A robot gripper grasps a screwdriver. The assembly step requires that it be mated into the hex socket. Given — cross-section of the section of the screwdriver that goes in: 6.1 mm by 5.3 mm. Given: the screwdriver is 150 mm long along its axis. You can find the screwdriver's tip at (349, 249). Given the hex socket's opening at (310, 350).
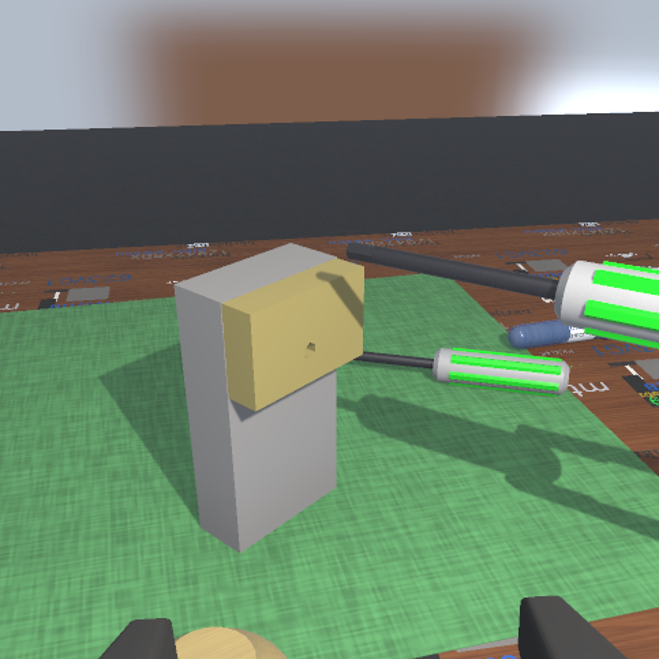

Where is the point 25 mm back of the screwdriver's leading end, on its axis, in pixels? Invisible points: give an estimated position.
(415, 262)
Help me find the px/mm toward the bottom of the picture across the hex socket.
2.6
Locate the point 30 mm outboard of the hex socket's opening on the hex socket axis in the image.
(371, 375)
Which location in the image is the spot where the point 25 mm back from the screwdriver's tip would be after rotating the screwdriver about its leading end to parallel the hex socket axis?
(408, 267)
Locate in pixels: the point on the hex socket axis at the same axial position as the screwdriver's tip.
(343, 363)
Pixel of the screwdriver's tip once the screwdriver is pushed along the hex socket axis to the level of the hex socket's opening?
(314, 239)
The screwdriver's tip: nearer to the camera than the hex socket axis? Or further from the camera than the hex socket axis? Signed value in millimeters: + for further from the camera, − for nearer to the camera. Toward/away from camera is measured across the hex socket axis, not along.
-18.8
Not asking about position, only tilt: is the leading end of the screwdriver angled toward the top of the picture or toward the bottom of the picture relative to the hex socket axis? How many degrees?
5.5° down
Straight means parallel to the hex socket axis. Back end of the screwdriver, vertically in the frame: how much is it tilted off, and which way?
5.5°, up
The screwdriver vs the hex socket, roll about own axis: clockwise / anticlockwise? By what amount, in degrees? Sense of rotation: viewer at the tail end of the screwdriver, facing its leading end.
Unclear from this view: somewhere between 4.0° clockwise and 28.0° anticlockwise. A closer look or another angle would help.
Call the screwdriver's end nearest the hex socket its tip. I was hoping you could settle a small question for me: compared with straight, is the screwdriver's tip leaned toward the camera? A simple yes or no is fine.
Yes
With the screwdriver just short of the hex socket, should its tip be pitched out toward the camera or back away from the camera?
Back away from the camera
